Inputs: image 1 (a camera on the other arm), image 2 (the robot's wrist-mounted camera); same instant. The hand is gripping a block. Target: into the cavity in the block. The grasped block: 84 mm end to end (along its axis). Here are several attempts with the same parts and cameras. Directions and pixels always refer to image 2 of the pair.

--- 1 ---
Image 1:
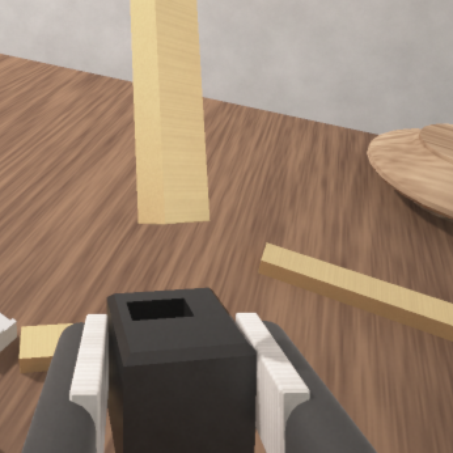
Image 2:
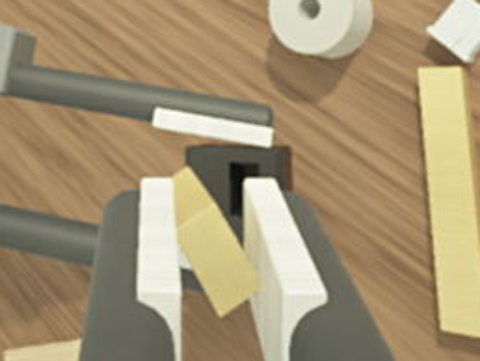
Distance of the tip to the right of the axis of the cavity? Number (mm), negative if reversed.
-11.1
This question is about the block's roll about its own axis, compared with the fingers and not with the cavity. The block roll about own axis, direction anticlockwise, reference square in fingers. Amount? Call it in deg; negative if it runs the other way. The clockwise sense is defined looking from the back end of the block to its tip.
+32.0
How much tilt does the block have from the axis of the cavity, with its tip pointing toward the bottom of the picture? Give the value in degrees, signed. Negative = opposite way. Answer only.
-0.4
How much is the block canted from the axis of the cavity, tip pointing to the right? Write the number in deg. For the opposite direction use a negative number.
-16.6
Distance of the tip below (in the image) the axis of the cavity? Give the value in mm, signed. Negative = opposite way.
+0.3
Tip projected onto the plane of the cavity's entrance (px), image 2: (208, 189)

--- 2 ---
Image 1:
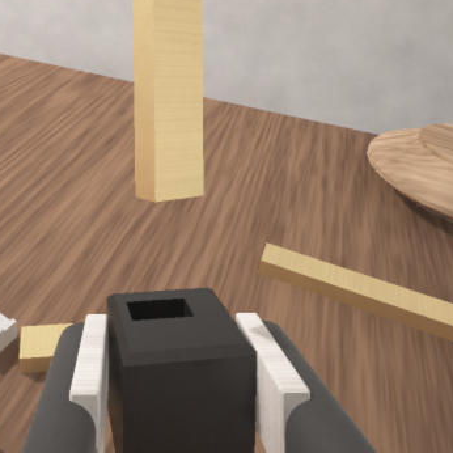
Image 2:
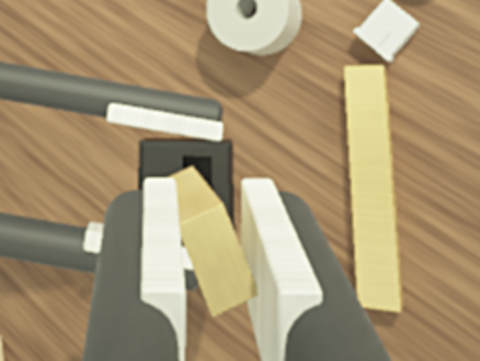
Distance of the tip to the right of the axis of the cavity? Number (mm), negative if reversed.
-1.7
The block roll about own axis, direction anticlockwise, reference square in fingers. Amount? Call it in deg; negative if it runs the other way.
+23.5
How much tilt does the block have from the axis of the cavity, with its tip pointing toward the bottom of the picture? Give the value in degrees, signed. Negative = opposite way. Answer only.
+0.3
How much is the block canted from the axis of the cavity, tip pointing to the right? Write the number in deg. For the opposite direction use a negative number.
-5.1
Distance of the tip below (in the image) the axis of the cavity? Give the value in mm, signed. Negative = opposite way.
+1.6
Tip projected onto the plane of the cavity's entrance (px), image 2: (192, 186)

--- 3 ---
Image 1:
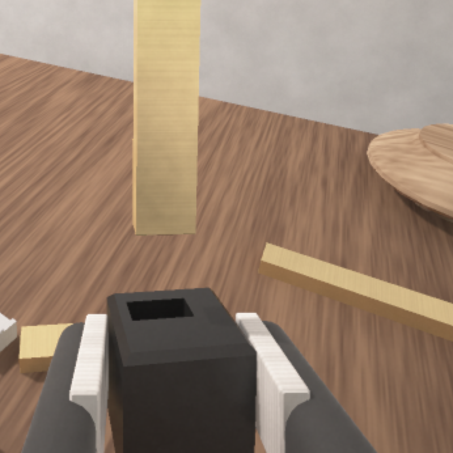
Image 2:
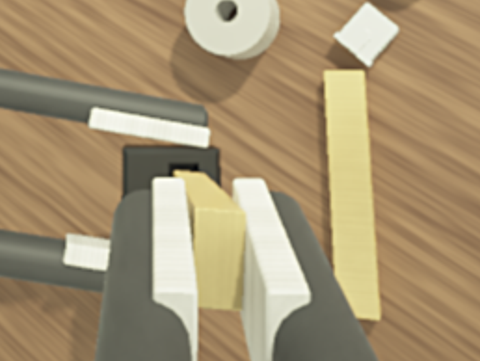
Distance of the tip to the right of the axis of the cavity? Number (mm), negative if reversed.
-0.3
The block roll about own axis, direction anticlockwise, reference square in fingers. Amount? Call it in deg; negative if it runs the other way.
-4.4
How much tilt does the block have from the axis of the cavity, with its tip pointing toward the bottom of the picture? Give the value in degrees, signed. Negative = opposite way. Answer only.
+0.2
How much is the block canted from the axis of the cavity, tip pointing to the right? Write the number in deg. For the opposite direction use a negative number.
-0.3
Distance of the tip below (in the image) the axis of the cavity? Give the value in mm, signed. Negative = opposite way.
+0.6
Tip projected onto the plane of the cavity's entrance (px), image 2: (183, 192)

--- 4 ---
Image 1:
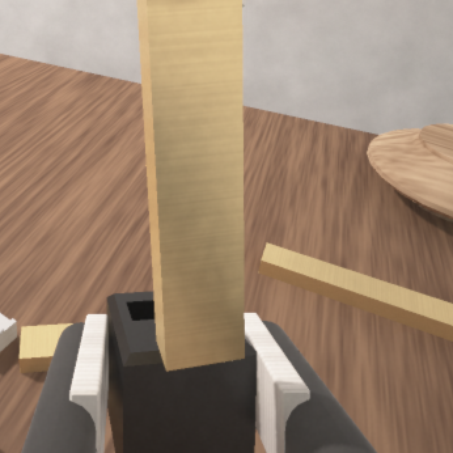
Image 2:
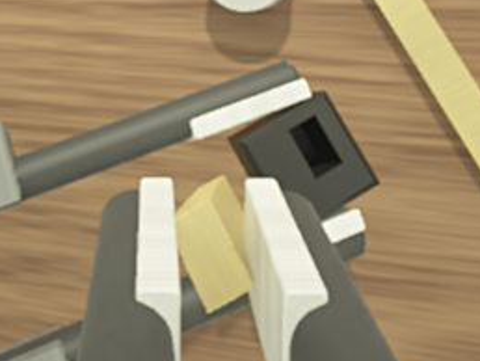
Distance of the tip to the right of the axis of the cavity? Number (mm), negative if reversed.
-28.1
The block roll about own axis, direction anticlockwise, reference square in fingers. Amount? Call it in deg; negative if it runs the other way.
+28.3
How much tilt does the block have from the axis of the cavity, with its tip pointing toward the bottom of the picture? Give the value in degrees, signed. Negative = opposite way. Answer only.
+1.8
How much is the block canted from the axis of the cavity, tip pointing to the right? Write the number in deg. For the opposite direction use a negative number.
+7.4
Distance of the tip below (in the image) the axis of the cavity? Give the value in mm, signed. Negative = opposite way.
+15.2
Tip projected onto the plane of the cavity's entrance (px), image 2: (220, 202)

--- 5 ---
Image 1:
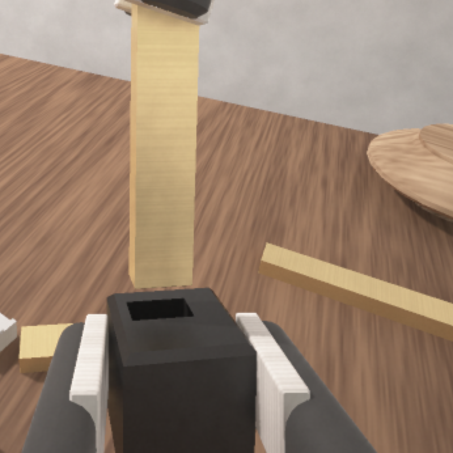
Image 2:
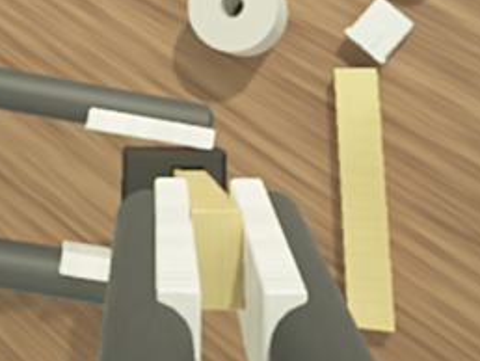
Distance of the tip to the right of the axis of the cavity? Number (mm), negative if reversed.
0.0
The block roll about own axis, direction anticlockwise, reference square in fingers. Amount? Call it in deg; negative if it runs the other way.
0.0
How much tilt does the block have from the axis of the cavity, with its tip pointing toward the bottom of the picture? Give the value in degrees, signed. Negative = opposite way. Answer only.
0.0
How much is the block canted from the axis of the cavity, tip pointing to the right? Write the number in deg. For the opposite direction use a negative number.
0.0
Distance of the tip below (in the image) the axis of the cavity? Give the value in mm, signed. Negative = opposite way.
0.0
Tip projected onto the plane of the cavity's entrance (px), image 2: (187, 195)
